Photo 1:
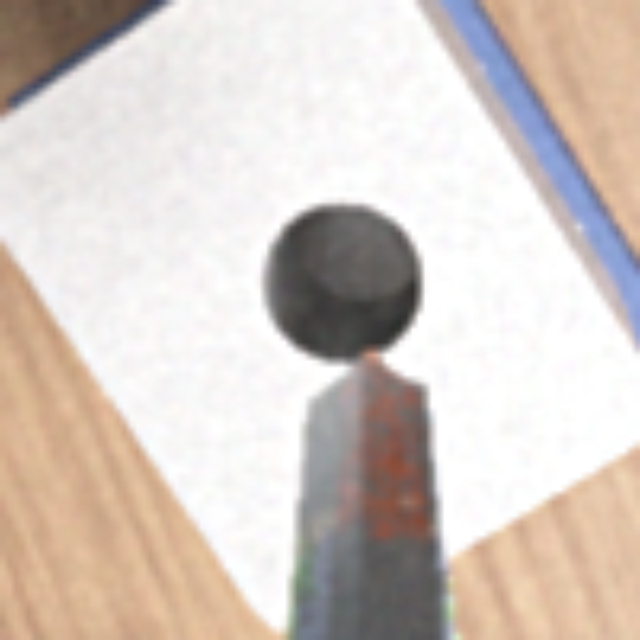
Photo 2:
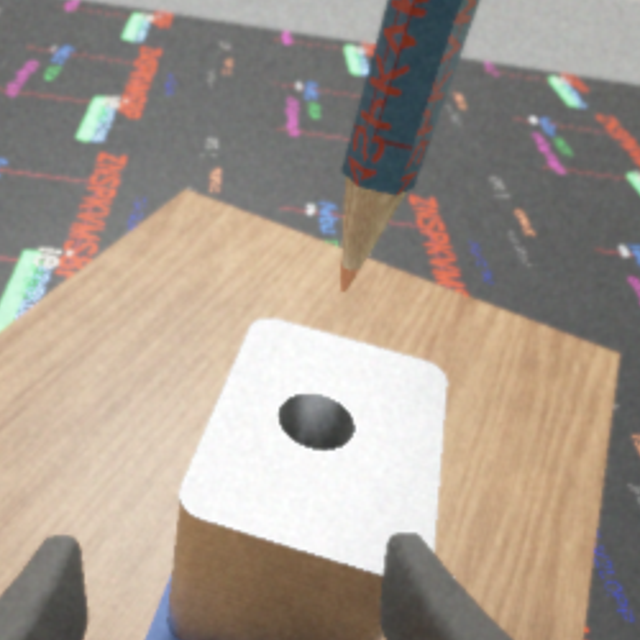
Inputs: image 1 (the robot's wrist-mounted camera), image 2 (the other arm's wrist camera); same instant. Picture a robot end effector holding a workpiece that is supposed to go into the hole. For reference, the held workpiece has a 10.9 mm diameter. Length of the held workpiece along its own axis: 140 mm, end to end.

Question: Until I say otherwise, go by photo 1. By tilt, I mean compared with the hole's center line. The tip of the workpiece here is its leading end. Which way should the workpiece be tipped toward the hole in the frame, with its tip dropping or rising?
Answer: dropping
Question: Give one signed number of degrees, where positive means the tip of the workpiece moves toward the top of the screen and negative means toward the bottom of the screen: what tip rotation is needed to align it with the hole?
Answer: -4.7
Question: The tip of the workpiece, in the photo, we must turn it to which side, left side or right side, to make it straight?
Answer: right
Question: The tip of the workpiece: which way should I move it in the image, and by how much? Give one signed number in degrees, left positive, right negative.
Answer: -2.7°
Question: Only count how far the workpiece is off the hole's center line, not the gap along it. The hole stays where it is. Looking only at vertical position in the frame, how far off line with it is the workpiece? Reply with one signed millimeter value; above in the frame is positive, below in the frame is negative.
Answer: -1.6 mm
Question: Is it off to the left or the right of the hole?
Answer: right
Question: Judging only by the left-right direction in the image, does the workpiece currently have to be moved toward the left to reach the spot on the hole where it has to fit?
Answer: Yes
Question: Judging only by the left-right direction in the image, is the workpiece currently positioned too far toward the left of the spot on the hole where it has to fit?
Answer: No
